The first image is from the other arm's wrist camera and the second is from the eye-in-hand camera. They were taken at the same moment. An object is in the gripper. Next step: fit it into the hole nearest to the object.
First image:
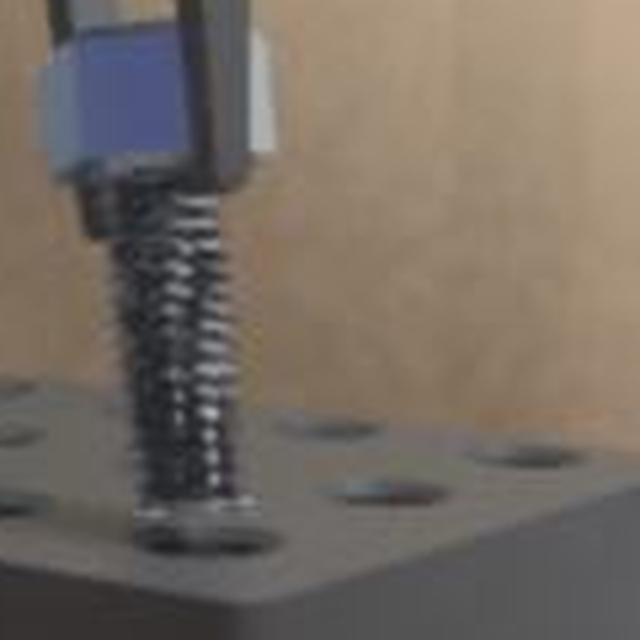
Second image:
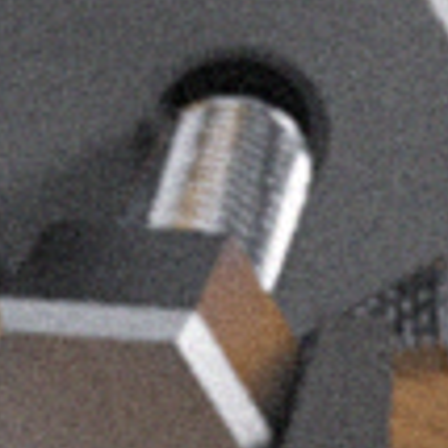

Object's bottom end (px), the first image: (191, 513)
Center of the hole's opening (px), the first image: (204, 539)
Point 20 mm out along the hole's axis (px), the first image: (206, 376)
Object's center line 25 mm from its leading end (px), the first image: (171, 308)
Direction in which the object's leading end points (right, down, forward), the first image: [0.09, 0.99, 0.11]
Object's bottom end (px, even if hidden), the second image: (235, 165)
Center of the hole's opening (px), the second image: (232, 136)
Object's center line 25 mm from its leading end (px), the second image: (185, 270)
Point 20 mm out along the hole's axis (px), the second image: (243, 210)
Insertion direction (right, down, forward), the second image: [-0.23, -0.30, 0.92]
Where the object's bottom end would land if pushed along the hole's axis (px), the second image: (233, 153)
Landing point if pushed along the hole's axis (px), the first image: (190, 541)
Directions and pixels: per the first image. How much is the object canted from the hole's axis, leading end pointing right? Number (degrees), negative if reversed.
6
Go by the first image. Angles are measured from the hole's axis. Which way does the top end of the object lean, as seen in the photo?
Left
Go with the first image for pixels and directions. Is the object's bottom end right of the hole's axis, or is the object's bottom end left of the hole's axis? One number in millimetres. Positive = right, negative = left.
-1.7
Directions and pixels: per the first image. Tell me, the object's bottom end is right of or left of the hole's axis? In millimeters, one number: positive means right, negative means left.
-1.7
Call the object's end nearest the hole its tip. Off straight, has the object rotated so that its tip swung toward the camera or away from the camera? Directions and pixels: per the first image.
Toward the camera
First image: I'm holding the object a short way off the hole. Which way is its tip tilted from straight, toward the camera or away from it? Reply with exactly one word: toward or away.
toward
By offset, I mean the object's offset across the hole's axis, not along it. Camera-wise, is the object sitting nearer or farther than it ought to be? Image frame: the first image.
nearer
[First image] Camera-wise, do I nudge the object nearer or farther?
farther
